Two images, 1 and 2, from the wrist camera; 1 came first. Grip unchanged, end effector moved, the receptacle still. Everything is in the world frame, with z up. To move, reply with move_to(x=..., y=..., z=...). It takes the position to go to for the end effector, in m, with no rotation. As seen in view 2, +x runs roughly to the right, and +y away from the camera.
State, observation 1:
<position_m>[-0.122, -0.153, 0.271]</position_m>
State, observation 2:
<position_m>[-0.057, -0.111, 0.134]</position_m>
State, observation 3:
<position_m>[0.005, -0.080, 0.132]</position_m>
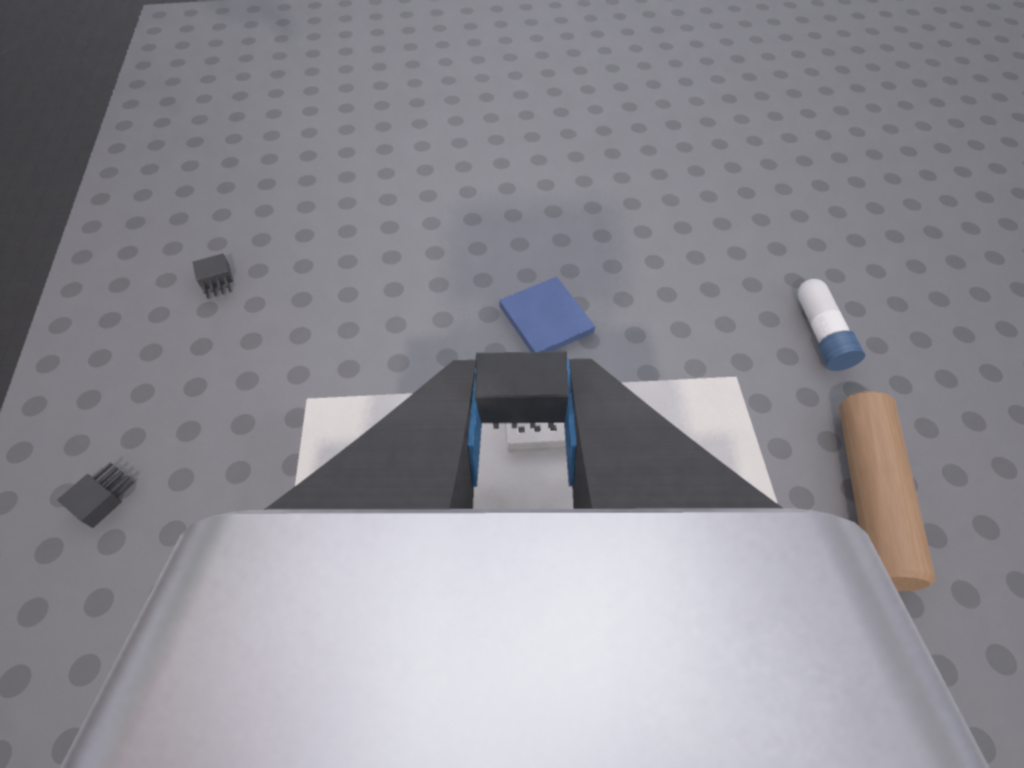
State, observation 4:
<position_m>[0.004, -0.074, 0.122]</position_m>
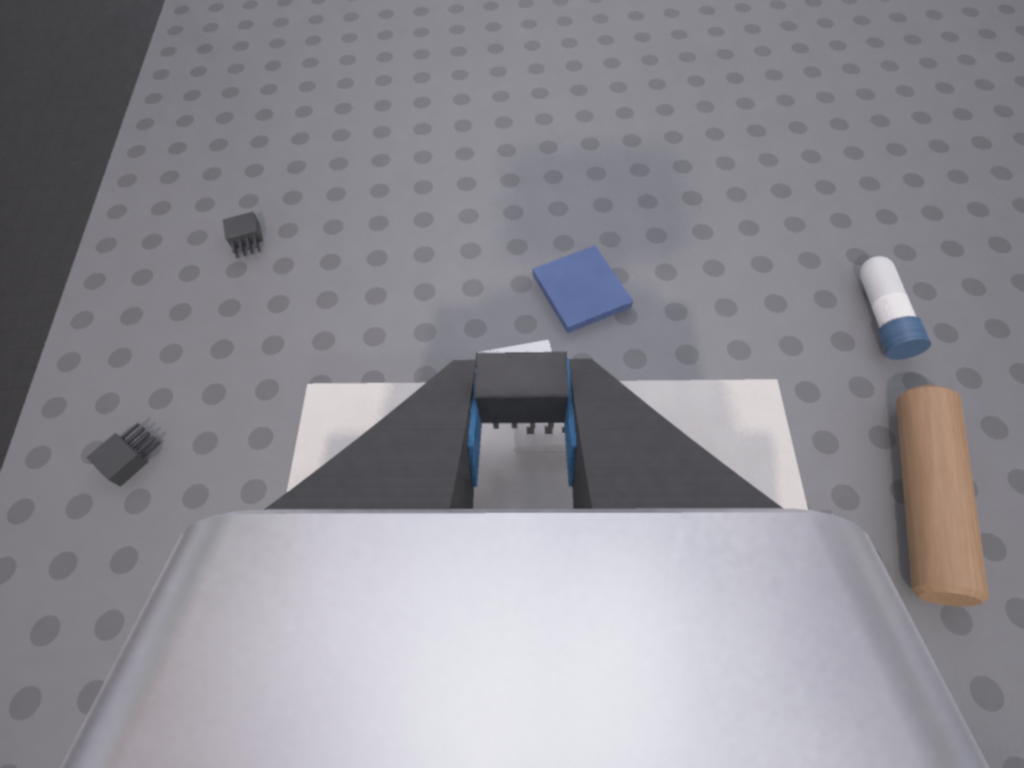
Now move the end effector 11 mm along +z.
move_to(x=0.004, y=-0.074, z=0.133)

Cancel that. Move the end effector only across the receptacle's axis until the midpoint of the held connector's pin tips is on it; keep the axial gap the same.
move_to(x=0.011, y=-0.073, z=0.122)
